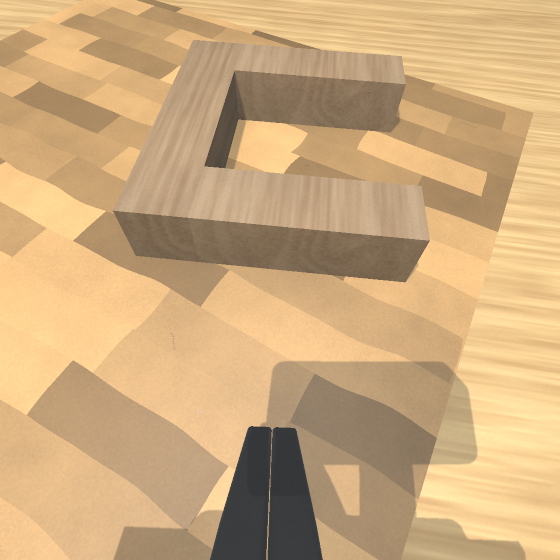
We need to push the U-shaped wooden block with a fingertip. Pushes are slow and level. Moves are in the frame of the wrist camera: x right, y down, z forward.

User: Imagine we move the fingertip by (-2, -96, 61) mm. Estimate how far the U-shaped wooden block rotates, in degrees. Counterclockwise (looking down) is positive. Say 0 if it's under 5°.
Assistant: 0

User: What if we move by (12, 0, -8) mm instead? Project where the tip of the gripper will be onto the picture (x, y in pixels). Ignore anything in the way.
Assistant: (317, 451)

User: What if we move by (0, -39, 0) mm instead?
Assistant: (271, 298)
